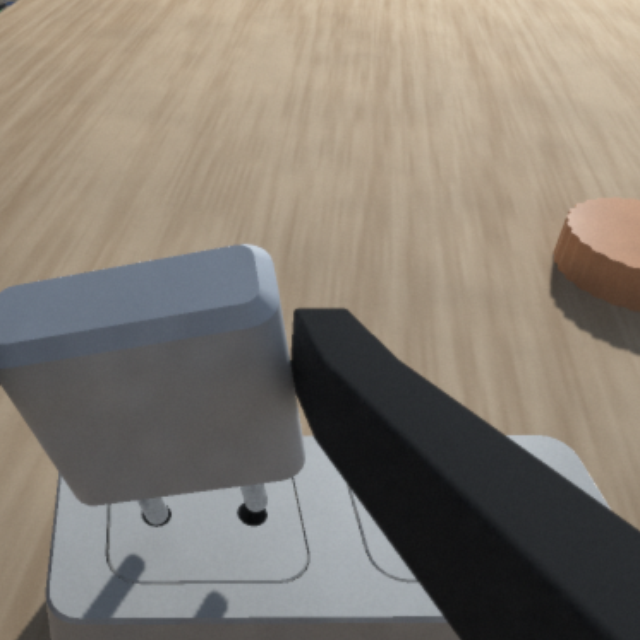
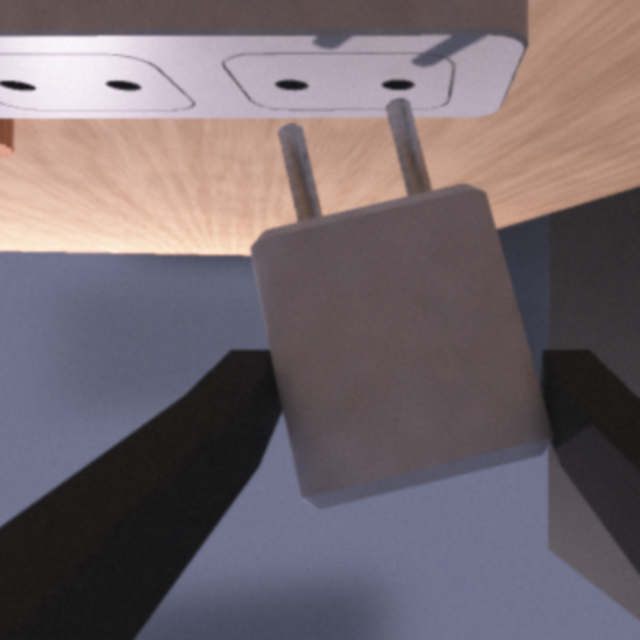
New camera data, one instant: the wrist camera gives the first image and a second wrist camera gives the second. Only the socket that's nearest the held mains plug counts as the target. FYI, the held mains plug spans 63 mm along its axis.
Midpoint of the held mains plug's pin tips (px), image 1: (206, 508)
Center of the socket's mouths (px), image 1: (204, 514)
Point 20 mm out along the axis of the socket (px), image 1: (209, 444)
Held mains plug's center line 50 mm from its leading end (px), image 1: (145, 354)
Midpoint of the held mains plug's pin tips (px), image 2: (343, 115)
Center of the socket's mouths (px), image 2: (345, 85)
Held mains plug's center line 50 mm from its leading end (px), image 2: (410, 397)
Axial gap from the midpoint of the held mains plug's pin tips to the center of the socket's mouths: 6 mm
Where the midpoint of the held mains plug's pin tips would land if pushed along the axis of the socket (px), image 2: (343, 78)
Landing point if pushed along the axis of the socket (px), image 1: (205, 529)

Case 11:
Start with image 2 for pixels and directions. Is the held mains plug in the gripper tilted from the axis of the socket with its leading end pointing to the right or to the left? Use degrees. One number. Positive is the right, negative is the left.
-12

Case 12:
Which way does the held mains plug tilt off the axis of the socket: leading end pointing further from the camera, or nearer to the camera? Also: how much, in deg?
Further, 14 deg

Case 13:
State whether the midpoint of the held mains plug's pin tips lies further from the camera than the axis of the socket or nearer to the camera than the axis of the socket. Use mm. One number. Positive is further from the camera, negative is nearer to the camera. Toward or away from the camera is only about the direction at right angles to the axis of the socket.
-4

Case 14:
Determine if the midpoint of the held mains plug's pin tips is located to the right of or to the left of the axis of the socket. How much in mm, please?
0 mm

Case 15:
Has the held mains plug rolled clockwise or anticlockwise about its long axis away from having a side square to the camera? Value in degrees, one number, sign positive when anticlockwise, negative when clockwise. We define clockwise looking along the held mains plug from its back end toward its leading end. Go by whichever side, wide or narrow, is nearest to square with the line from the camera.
0

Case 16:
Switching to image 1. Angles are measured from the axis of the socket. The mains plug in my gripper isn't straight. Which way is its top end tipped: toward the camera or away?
Toward the camera.
